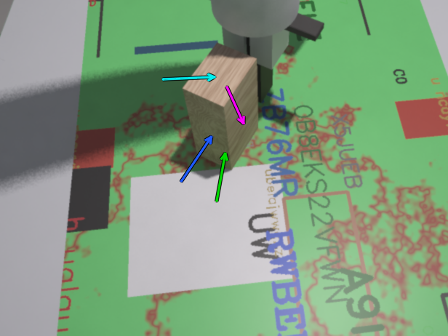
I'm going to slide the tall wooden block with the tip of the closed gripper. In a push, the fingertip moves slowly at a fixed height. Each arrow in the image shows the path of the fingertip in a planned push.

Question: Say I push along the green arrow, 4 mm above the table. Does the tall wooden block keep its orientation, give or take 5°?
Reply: Yes
